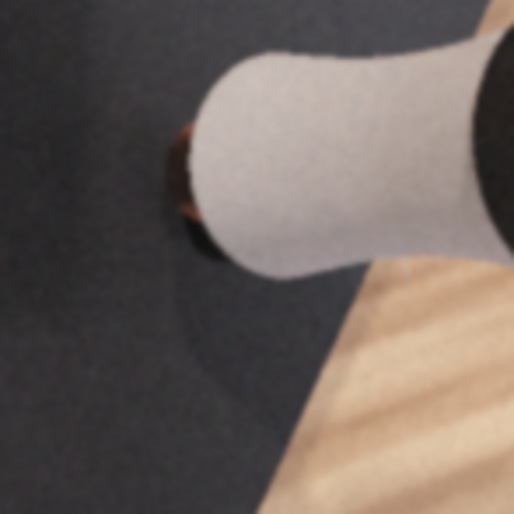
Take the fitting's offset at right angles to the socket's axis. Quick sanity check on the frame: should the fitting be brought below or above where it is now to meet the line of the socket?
Below

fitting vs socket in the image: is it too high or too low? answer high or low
high

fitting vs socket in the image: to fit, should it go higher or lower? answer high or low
low

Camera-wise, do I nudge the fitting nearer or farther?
farther

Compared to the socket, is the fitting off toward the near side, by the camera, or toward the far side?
Toward the near side, 4.5 mm.

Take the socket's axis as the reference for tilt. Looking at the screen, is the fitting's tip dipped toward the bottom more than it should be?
Yes

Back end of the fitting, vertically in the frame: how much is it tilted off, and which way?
4.6°, up

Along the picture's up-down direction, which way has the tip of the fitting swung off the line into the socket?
Downward
